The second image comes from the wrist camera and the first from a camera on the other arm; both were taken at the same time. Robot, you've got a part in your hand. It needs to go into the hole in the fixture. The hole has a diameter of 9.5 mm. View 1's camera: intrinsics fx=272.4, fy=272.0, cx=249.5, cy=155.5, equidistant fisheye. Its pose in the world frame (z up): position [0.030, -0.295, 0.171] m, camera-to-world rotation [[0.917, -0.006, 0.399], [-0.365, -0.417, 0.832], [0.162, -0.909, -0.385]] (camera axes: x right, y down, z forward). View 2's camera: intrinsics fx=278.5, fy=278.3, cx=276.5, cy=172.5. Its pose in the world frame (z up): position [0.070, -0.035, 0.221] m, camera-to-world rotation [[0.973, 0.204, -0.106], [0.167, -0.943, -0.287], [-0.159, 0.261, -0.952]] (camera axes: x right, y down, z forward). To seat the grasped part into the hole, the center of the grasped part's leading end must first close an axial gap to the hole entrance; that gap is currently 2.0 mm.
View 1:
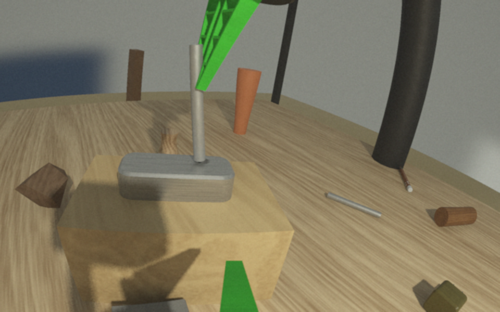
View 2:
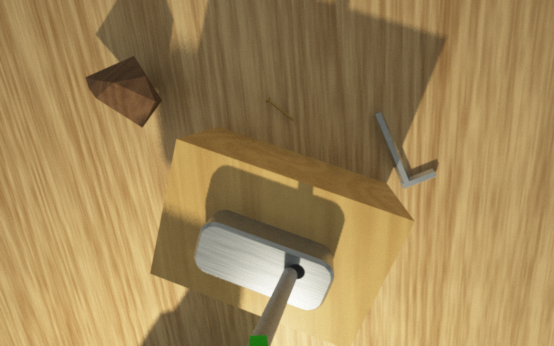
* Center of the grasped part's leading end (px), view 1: (199, 159)
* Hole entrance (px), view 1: (203, 160)
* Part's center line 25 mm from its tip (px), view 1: (197, 125)
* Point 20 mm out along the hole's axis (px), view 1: (205, 134)
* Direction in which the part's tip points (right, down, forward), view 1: [-0.03, 0.90, 0.43]
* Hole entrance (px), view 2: (296, 271)
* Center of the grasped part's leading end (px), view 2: (290, 274)
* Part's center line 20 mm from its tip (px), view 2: (279, 298)
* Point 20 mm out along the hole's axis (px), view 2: (292, 297)
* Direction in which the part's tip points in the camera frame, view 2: [0.29, -0.23, 0.93]
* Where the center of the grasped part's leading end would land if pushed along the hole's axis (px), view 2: (290, 272)
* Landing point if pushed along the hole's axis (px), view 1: (199, 161)
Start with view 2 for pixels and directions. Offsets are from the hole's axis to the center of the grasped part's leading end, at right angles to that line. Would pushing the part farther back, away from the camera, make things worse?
Yes
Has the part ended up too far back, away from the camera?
Yes
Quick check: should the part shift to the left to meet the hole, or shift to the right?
It should shift to the right.
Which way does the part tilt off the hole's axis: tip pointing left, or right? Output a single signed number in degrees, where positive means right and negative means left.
8
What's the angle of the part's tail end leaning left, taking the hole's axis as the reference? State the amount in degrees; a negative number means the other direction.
8
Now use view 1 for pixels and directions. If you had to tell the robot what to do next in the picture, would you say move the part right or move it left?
I'd say move it right.
